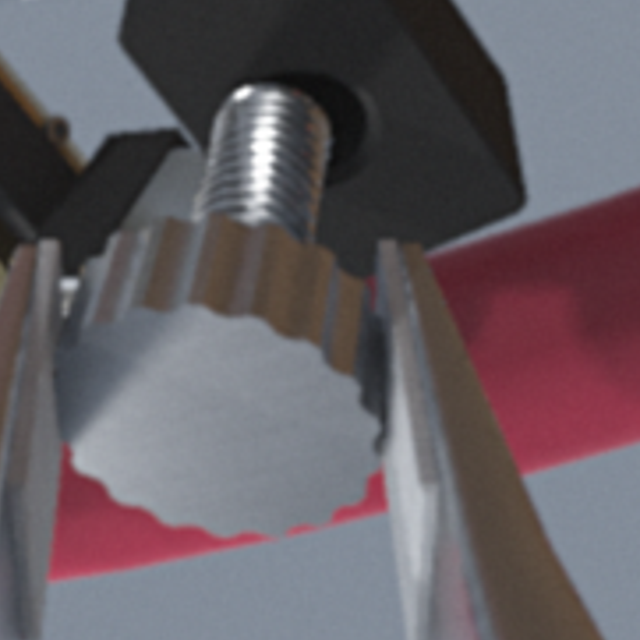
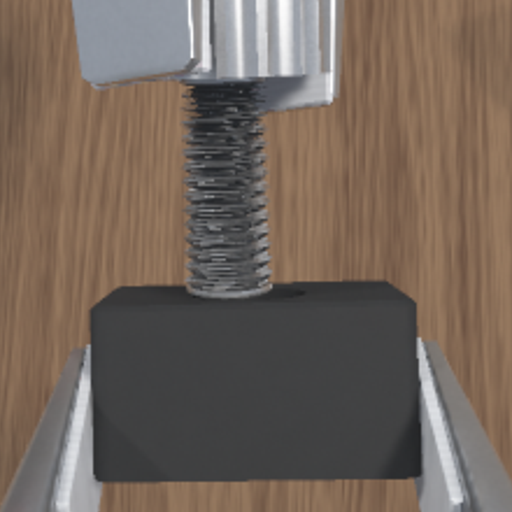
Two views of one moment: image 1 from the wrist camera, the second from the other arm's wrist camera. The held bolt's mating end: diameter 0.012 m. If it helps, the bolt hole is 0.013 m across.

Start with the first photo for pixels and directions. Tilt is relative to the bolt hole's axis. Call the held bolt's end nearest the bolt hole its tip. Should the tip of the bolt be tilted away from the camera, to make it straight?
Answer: Yes
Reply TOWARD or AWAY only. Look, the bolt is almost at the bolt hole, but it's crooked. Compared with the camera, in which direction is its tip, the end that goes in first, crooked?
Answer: TOWARD
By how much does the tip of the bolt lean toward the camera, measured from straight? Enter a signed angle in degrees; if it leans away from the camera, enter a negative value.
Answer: 4°
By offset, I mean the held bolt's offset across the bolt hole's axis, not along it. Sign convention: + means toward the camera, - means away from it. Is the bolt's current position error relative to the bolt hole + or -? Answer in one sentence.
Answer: The error is +.
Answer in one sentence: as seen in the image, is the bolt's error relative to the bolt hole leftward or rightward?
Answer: Its error is leftward.
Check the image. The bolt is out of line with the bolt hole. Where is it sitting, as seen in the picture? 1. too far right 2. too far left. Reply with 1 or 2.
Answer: 2
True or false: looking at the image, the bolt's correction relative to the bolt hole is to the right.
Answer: True
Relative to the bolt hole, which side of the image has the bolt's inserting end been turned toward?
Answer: Right
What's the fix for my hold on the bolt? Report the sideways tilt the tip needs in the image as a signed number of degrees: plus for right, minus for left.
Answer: -6°
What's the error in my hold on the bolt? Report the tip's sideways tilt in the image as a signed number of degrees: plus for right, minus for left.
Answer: 6°
